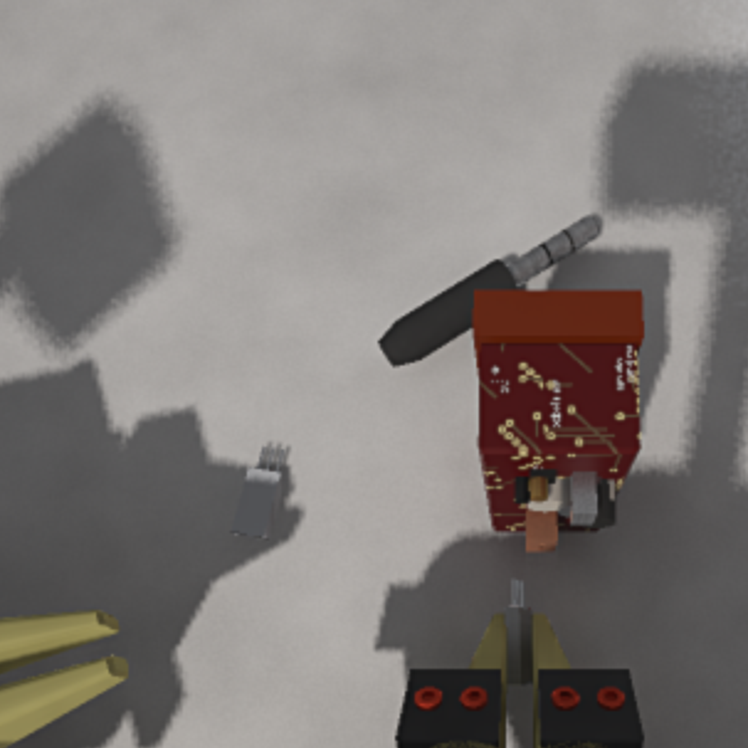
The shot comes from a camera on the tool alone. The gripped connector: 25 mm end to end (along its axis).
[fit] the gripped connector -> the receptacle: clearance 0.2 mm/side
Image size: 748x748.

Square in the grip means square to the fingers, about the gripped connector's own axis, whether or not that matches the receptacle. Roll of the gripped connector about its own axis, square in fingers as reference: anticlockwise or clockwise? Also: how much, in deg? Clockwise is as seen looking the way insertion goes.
Unclear from this view: probably between 19.0° clockwise and 28.0° anticlockwise. I'd look again from closer, or from another side.
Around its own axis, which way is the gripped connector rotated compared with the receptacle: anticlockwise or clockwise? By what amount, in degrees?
Hard to tell from this view: probably between 14.0° clockwise and 34.0° anticlockwise. A closer look or another angle would help.
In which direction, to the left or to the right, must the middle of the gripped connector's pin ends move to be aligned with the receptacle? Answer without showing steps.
right
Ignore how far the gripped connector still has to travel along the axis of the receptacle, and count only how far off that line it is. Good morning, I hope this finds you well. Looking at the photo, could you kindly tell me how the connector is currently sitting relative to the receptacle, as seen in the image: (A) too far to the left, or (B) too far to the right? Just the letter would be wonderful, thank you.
A
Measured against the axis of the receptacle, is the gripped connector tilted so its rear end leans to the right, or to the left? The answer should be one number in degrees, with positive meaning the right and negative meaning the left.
1.9
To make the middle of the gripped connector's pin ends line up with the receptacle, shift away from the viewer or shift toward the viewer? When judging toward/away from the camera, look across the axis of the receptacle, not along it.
toward
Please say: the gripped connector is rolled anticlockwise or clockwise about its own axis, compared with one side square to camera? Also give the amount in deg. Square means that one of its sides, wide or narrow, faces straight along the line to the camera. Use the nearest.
Unclear from this view: probably between 12.0° anticlockwise and 59.0° anticlockwise. I'd look again from closer, or from another side.
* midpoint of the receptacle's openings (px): (541, 546)
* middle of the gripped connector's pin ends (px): (517, 580)
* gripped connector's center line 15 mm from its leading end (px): (519, 643)
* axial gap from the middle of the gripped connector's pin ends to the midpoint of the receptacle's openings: 7 mm
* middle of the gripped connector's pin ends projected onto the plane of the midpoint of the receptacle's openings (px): (517, 553)
